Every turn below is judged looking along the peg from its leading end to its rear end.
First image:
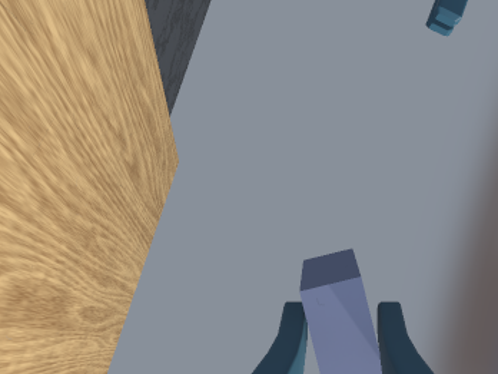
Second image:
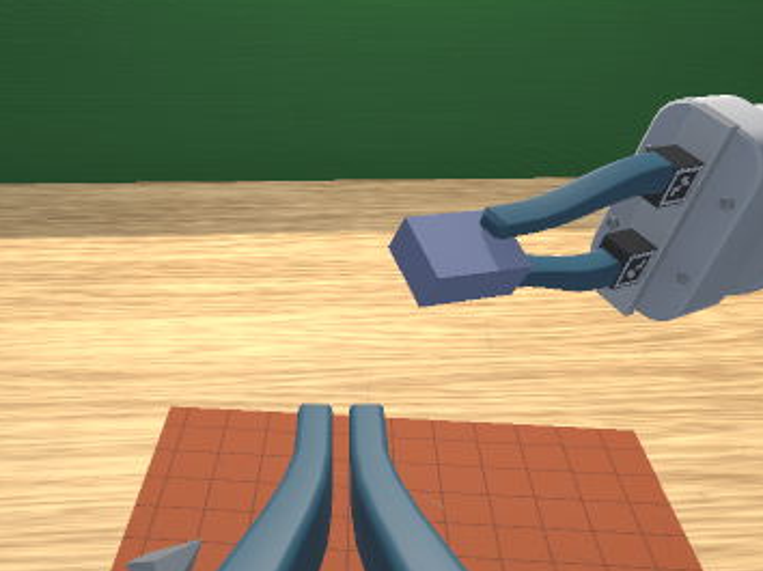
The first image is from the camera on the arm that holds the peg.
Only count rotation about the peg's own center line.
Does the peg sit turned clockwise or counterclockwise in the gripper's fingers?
clockwise
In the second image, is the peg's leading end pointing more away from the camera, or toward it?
toward
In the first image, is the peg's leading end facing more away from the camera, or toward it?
away
